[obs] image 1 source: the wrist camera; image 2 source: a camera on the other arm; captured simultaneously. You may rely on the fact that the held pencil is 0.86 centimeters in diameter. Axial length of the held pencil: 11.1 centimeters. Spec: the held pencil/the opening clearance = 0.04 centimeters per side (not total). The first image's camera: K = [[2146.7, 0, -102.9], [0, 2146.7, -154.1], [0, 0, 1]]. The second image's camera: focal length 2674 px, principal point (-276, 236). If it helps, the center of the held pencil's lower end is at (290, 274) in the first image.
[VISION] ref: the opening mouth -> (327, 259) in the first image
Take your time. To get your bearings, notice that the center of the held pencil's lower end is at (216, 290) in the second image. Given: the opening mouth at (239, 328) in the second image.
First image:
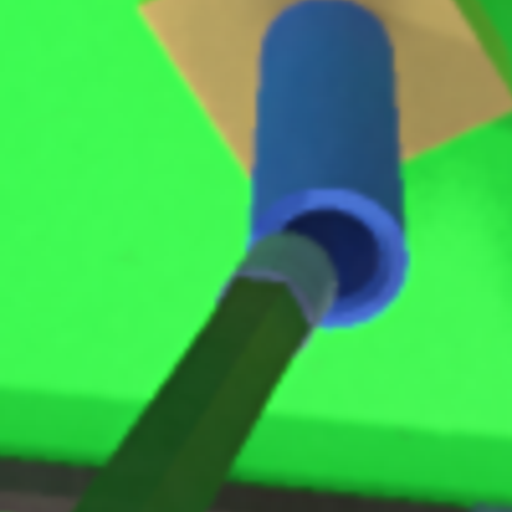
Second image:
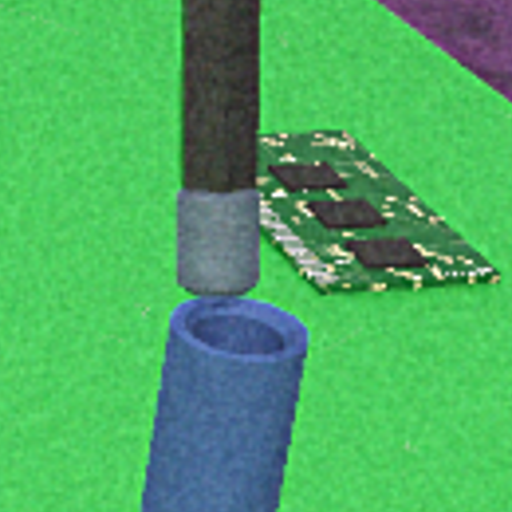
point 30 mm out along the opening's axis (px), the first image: (327, 456)
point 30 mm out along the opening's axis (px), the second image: (285, 61)
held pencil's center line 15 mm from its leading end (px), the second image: (218, 147)
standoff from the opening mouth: 3.3 mm
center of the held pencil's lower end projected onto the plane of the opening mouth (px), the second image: (212, 318)
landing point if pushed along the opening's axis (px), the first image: (291, 255)

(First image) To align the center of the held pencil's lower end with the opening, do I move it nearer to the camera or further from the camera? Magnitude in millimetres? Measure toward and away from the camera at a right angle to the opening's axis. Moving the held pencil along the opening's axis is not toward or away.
0.2 mm further

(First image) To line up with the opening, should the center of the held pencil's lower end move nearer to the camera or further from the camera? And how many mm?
0.2 mm further

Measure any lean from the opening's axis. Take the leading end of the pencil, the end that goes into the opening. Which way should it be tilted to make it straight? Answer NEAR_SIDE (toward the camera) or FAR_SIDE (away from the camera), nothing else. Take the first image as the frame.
NEAR_SIDE

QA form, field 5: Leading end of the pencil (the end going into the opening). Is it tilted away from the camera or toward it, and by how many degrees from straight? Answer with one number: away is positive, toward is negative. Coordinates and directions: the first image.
9.1°

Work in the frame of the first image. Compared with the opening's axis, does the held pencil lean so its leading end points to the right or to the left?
right

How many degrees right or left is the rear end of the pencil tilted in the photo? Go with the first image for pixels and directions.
11.9° left.
